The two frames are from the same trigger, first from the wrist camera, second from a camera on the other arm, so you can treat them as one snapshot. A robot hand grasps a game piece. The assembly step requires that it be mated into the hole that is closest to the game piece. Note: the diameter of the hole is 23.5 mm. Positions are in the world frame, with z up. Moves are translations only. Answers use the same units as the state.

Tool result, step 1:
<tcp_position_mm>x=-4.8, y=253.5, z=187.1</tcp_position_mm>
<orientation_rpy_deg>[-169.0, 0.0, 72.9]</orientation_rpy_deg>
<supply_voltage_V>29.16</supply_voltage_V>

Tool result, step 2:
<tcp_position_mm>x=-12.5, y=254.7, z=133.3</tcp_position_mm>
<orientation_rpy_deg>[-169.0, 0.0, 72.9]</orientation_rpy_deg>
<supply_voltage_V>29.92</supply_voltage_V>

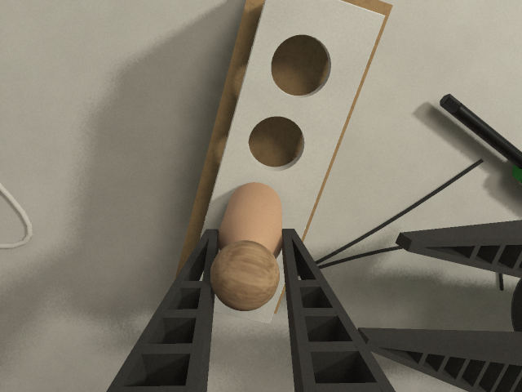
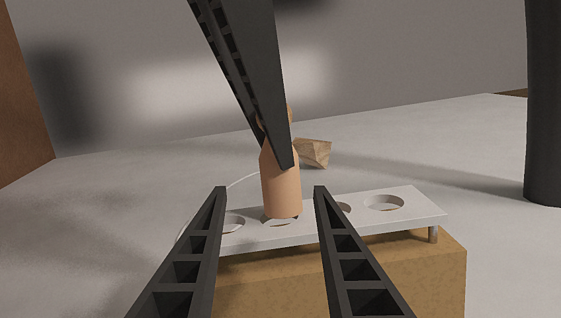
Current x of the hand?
-12.5

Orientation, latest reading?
[-169.0, 0.0, 72.9]

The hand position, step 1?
x=-4.8, y=253.5, z=187.1
